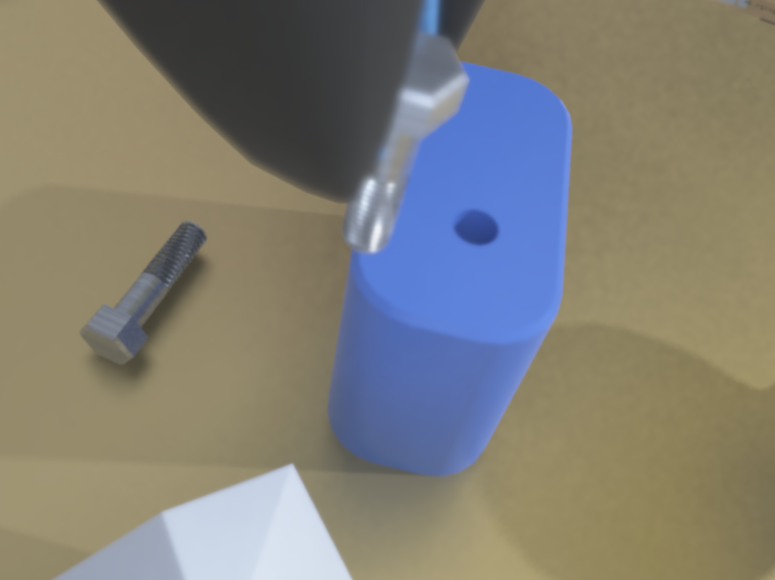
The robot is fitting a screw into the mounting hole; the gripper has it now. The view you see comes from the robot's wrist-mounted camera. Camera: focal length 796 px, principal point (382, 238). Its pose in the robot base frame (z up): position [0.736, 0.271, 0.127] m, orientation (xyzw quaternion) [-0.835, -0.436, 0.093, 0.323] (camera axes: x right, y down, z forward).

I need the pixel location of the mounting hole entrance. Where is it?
(475, 227)

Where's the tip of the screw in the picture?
(365, 234)

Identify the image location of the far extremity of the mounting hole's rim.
(479, 210)

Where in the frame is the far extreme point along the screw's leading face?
(371, 216)

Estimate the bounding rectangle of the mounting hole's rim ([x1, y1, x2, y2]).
[453, 209, 498, 245]

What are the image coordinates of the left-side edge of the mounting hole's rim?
(453, 221)

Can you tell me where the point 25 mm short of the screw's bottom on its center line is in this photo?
(405, 88)

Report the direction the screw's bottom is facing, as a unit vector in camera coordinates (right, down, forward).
[-0.17, 0.55, 0.82]

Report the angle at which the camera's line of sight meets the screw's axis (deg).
35°

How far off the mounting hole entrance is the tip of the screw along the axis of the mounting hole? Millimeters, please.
8.3 mm

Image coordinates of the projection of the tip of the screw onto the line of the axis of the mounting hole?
(489, 187)

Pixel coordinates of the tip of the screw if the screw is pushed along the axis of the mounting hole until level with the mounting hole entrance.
(358, 274)

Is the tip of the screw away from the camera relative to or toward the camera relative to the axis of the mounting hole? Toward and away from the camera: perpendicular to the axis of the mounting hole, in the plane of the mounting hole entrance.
toward

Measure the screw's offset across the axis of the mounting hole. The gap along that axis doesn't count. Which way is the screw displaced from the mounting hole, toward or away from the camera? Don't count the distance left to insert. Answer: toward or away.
toward

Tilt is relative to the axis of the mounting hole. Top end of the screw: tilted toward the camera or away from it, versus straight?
Toward

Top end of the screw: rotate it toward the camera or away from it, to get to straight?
Away

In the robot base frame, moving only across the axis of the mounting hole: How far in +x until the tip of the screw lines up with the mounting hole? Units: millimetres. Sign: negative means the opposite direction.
2.2

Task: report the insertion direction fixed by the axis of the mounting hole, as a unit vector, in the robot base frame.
[0.00, 0.00, -1.00]
